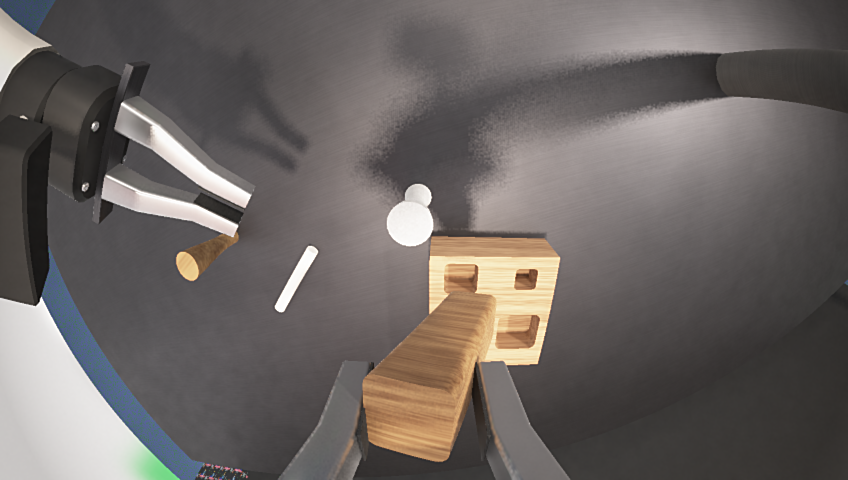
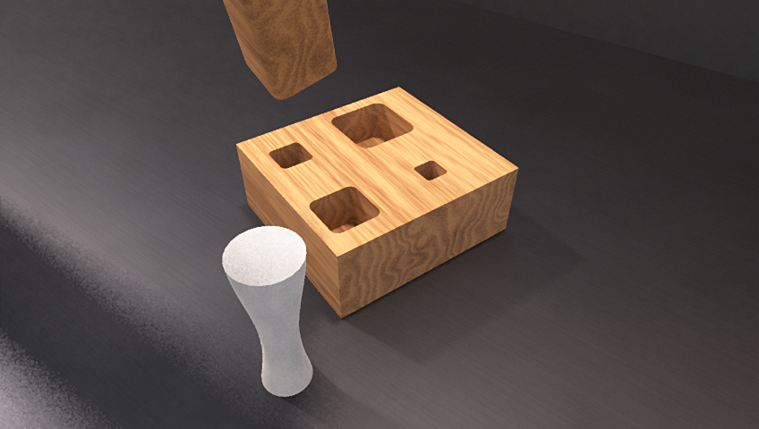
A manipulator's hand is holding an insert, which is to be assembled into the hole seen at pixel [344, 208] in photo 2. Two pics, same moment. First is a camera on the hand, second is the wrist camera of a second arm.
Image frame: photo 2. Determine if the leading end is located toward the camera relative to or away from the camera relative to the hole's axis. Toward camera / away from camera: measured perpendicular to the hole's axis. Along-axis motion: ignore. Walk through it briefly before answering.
Photo 2: leading end at (291, 62), hole at (344, 208)
Photo 1: leading end at (470, 316), hole at (461, 279)
Let g be the gap along the axis, d the offset away from photo 2's camera, and s the offset to the right in photo 2
s ≈ -15.6 mm
In photo 2 it looks 49.2 mm out along the axis: 0.75 g + 0.66 d + 0.03 s = 49.2
In photo 1 it looks 2.9 mm across the axis (right is positive): 0.8 d - 0.6 s = 2.9
Solving: g = 73.3 mm, d = -8.1 mm
Answer: Toward
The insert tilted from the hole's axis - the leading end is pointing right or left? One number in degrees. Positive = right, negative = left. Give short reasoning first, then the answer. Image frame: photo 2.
Leading end at (291, 62)
20 mm back along its center line: (278, 16)
If it were straight, that would be at (284, 2)
The difference has a component of 6.2 px left
At about 3.34 px/mm, that's 6.2 / 3.34 = 1.9 mm
Its back end leans asin(1.9 / 20) = 5° that way, so its leading end points right
Answer: 5
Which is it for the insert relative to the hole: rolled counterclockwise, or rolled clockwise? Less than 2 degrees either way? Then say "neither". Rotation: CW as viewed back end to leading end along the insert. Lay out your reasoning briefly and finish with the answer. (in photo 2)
Across its leading end, its midline runs from (259, 80) to (321, 45)
Matched to the hole, that would run from (259, 80) to (321, 45)
So it's rolled about 0°
Answer: neither
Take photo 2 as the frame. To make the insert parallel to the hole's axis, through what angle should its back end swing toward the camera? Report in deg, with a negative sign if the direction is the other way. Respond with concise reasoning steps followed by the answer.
If it were straight, the insert would be seen about 64° from end-on
It's seen about 44° from end-on
Its back end leans 64 - 44 = 20° toward the camera, so its leading end points away from the camera
Answer: -20
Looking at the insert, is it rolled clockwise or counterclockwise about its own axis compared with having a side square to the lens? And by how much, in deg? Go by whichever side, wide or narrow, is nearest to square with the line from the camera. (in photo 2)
Counterclockwise, 20 degrees
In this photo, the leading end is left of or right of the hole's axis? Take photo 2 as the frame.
Left
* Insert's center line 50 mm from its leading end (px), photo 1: (445, 359)
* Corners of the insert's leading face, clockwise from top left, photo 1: (448, 289), (497, 295), (492, 341), (445, 334)
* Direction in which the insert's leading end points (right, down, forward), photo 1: [0.31, -0.09, 0.95]
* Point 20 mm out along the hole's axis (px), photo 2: (342, 172)
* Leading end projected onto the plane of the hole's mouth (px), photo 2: (308, 224)
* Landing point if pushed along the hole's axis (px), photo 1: (462, 256)
